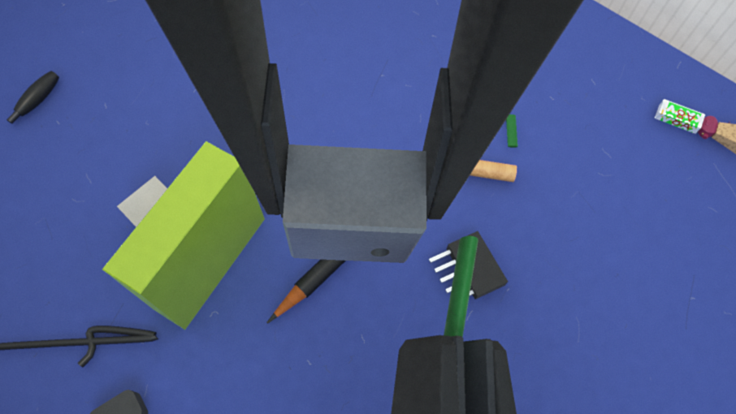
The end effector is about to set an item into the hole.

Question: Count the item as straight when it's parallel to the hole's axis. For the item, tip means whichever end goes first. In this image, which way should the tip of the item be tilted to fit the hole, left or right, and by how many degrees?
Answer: Left, 10 degrees
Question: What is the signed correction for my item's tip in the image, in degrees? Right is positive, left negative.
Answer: -10°
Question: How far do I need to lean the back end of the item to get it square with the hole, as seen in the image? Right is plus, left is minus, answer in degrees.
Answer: 10°
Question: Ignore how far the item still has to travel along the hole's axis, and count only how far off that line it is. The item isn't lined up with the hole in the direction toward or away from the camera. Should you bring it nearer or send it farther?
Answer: Farther
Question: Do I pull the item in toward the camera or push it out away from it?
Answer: Push it out away from the camera, 22.5 mm.
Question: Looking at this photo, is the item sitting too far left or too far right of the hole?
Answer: It's sitting too far right.
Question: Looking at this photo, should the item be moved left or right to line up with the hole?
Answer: It should be moved left.
